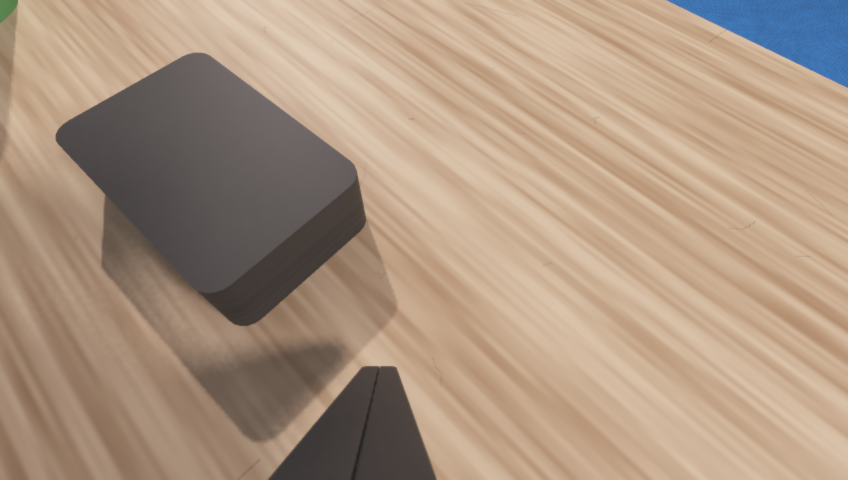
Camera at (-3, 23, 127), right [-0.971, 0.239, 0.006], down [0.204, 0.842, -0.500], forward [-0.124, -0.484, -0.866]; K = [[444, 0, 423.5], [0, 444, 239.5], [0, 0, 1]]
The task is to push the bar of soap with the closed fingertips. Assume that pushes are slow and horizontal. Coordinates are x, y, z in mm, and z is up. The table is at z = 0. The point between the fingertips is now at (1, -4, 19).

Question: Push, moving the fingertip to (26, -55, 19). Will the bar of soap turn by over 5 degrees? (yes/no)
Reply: no

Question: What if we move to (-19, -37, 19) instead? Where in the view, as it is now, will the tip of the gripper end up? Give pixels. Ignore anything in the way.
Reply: (425, 241)

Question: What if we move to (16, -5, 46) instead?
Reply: (284, 354)
